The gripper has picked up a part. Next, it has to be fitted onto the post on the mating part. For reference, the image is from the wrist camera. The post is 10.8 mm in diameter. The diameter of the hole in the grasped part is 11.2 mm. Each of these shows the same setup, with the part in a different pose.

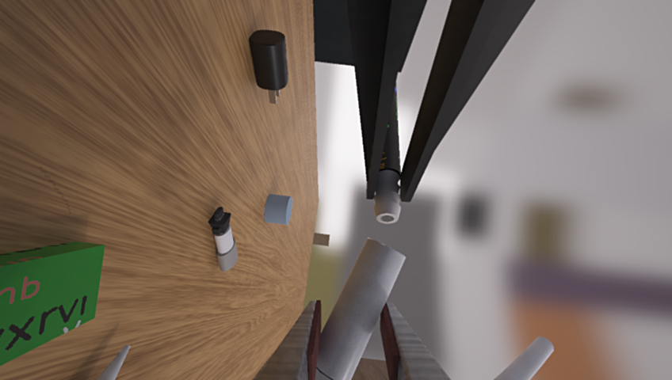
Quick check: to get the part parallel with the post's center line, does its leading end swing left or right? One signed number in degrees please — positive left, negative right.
+25
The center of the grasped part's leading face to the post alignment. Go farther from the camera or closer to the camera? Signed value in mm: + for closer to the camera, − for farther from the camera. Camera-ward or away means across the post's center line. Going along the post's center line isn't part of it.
+4.0
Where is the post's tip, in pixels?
(387, 218)
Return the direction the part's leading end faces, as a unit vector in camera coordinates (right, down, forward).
[0.46, -0.87, 0.18]

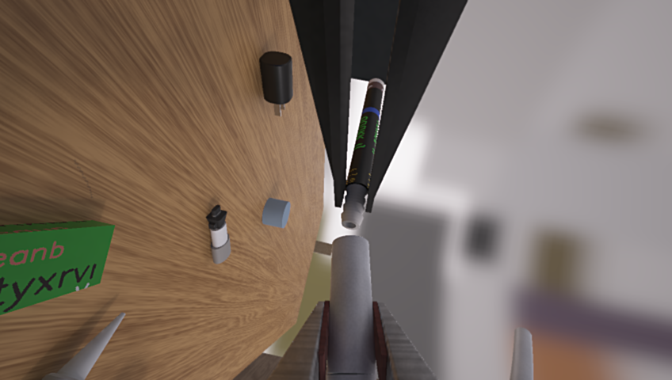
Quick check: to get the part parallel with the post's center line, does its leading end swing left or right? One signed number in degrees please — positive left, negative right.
-9
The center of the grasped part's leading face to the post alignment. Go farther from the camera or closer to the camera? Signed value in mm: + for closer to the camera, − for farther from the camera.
-0.7
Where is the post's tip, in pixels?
(350, 225)
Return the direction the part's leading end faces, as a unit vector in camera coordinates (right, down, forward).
[0.03, -0.79, 0.61]

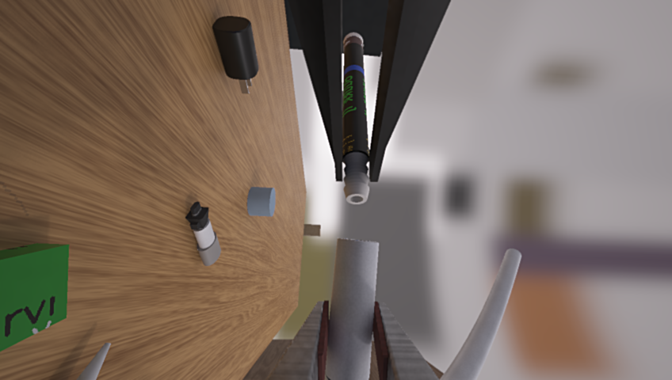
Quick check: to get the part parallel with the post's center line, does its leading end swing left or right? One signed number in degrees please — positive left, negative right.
+6
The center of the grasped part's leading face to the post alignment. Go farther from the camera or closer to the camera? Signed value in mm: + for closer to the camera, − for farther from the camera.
+3.7
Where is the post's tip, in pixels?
(356, 199)
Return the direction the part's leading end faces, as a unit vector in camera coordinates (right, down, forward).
[0.10, -0.98, 0.17]

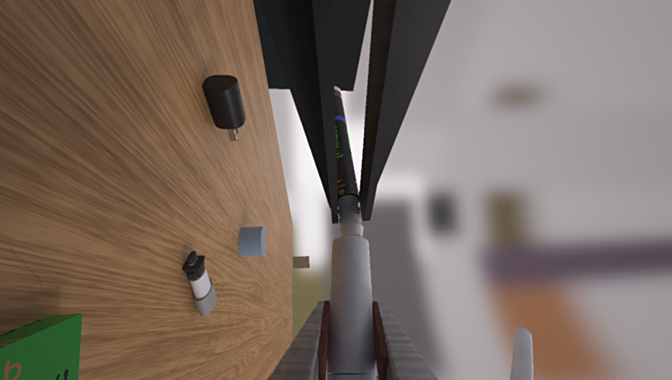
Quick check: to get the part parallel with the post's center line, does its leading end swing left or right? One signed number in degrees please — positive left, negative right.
+6
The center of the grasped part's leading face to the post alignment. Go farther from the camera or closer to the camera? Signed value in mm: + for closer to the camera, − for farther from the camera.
-0.7
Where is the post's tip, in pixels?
(352, 238)
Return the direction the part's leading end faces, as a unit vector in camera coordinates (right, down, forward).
[0.03, -0.79, 0.61]

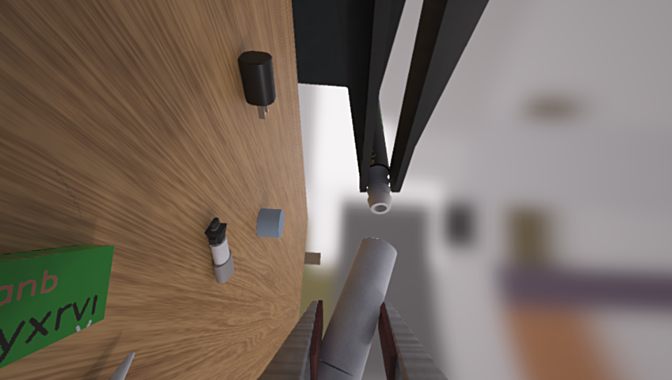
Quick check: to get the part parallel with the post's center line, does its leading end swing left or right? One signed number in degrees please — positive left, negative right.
+21
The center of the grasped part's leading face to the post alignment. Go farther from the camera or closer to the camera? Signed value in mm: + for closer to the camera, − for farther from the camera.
+10.4
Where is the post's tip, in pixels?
(380, 208)
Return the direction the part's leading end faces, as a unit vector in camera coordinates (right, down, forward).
[0.39, -0.73, 0.56]
